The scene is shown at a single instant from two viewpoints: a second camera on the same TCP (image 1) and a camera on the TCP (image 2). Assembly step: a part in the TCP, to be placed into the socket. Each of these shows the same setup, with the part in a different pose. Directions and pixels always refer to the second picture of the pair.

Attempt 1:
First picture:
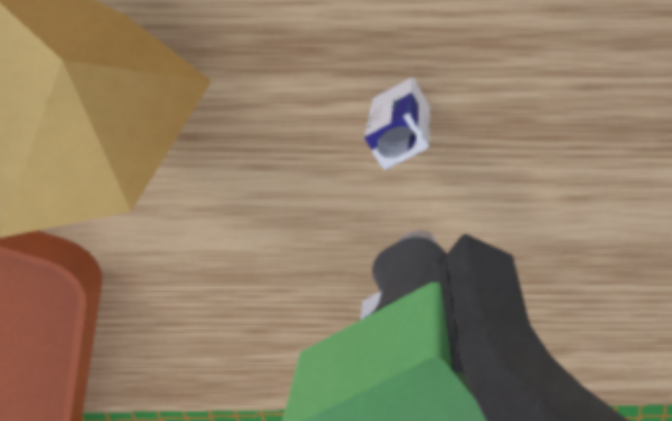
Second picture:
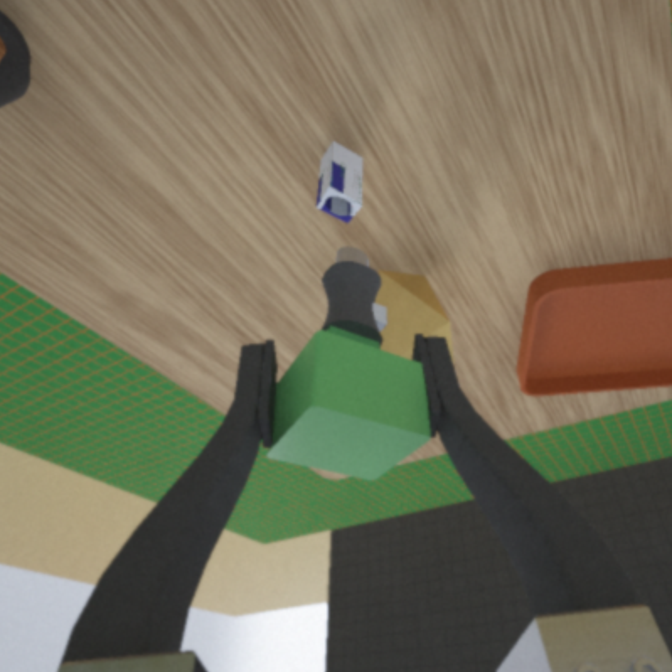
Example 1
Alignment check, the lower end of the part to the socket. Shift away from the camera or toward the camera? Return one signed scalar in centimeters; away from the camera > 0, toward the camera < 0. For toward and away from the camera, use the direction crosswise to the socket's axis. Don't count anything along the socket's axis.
1.0

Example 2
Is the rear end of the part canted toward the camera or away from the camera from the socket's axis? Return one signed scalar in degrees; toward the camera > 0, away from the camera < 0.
0

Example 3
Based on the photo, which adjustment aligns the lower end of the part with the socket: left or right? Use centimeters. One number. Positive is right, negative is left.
-0.5

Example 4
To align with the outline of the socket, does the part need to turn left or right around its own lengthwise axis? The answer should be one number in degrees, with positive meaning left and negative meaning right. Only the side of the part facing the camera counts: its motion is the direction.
-4
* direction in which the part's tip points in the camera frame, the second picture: [-0.01, -0.77, 0.64]
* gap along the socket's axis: 3.6 cm

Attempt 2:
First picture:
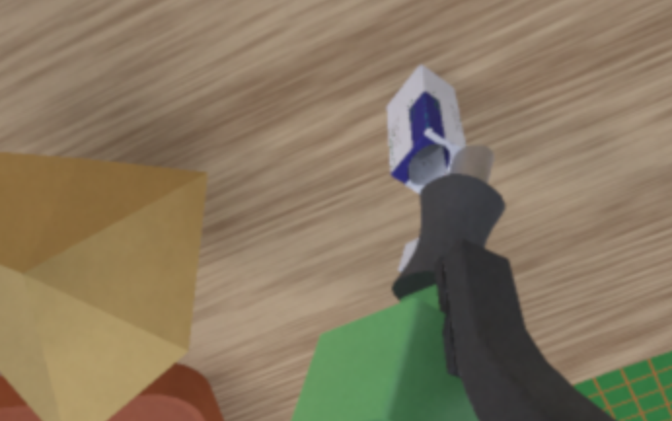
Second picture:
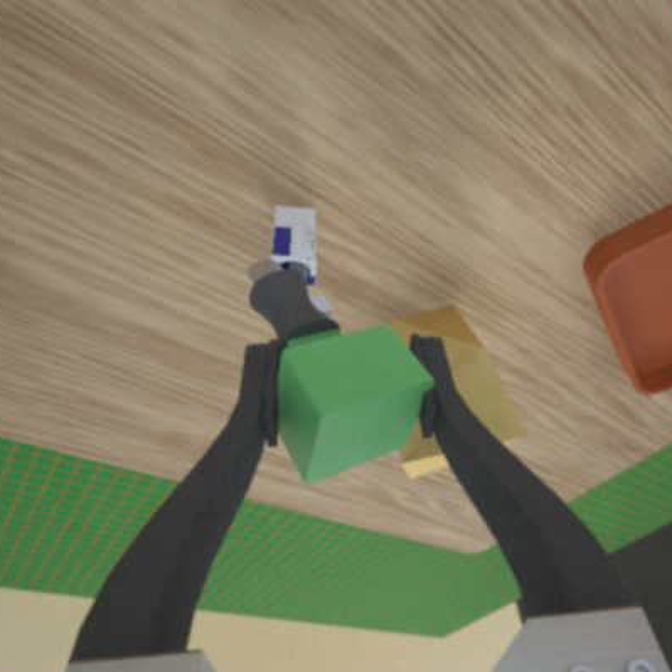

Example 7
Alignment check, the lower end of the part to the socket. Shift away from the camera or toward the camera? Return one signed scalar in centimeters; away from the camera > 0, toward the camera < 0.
0.4

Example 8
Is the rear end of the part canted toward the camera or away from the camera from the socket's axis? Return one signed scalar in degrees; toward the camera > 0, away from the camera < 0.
-1

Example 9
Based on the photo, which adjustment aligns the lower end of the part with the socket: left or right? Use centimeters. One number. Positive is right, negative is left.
0.9

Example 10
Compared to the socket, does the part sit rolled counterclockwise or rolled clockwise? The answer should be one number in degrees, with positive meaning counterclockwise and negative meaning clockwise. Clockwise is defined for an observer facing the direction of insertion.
-4
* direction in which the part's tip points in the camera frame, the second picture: [-0.51, -0.65, 0.56]
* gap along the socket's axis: 0.5 cm

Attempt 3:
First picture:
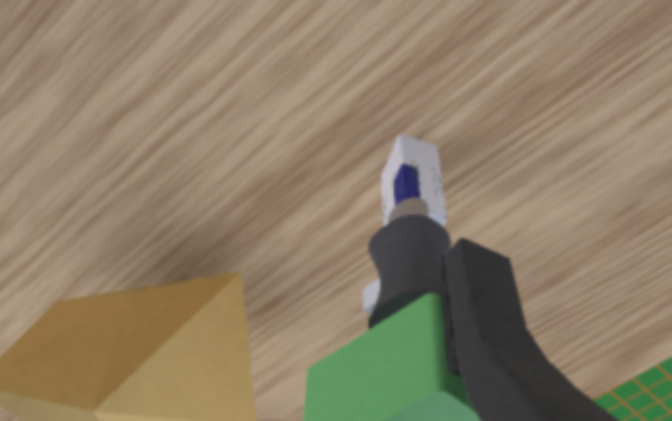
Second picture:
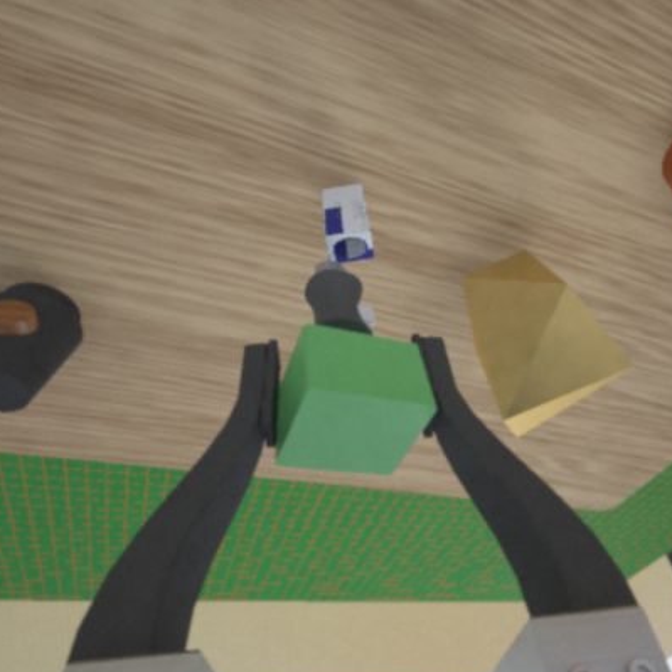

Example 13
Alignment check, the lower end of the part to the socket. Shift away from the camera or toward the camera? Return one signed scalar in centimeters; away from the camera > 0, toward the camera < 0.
-0.5

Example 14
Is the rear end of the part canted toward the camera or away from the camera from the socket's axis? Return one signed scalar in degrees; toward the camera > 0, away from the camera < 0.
0

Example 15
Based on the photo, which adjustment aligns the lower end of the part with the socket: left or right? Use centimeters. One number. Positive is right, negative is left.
0.7

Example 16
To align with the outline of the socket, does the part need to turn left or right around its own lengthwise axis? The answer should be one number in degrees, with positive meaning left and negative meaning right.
28
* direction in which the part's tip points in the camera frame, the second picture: [-0.15, -0.66, 0.74]
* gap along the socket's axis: 0.3 cm
